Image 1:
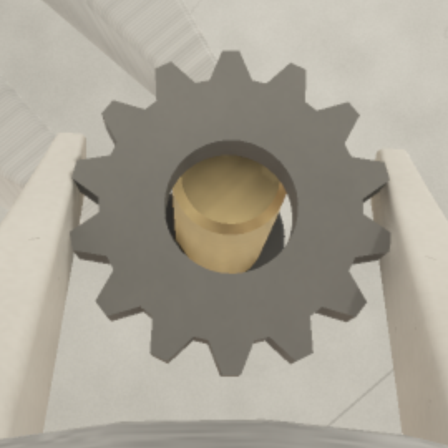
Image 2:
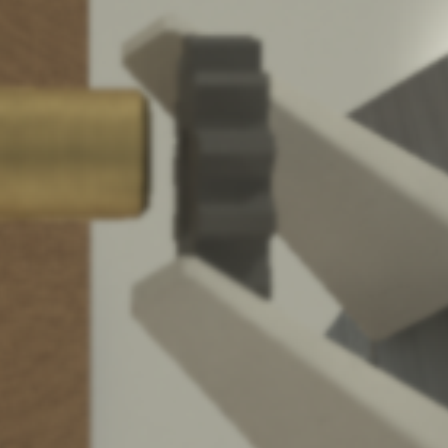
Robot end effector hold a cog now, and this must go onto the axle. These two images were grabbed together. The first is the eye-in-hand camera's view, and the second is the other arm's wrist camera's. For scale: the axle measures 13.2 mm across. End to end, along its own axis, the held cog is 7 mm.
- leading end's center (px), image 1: [228, 217]
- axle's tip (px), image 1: [230, 174]
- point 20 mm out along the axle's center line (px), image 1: [238, 131]
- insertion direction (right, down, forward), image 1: [-0.02, 0.31, 0.95]
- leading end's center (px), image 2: [184, 192]
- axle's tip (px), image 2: [148, 154]
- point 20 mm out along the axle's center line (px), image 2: [344, 154]
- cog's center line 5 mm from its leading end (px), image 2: [232, 192]
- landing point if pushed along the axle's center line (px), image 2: [146, 192]
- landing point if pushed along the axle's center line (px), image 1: [227, 222]

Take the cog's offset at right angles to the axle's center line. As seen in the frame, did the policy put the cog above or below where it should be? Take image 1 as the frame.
Below

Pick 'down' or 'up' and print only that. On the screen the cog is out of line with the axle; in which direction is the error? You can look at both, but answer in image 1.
down
